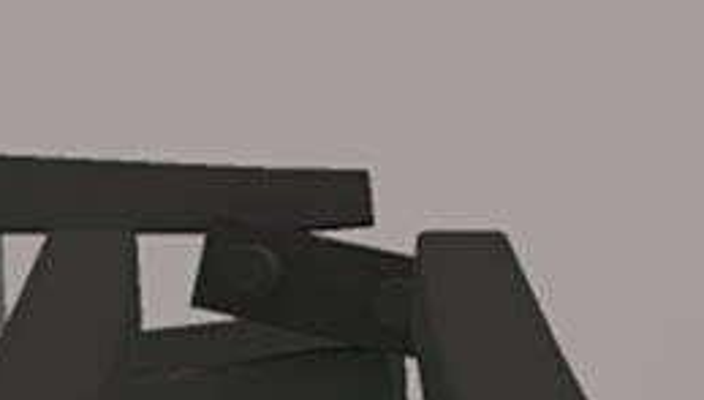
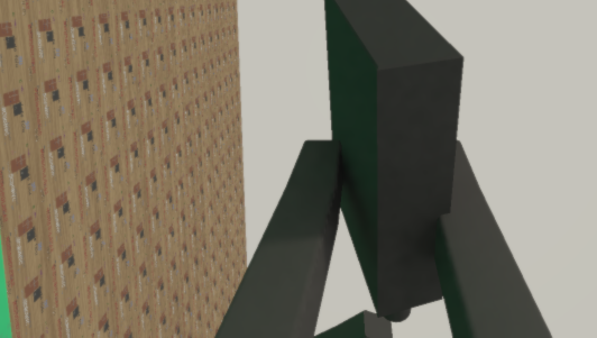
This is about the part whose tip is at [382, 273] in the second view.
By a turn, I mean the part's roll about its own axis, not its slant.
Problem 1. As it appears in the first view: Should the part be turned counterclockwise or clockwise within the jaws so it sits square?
counterclockwise

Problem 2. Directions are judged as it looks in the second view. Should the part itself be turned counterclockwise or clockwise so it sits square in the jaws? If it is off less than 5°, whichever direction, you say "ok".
clockwise
